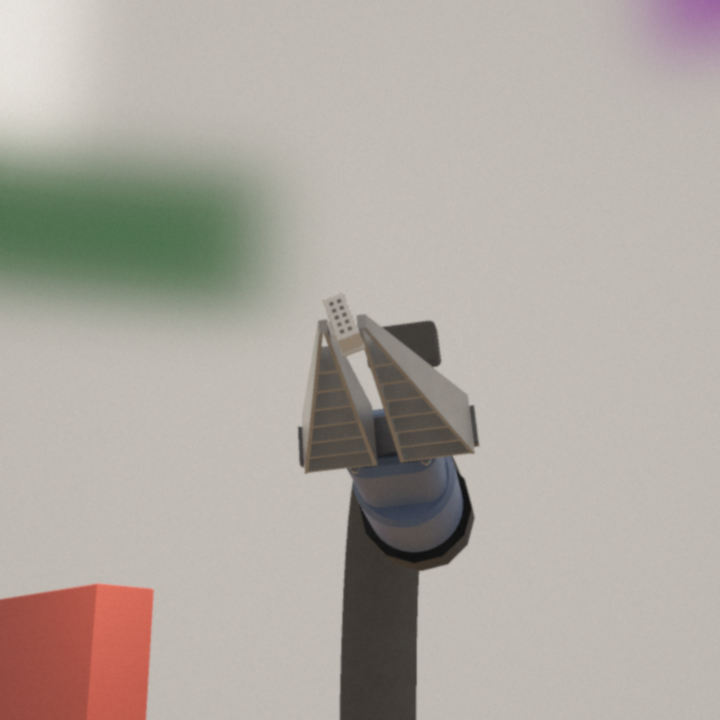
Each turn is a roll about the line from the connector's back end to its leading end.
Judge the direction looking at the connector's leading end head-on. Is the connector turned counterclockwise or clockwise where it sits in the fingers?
counterclockwise
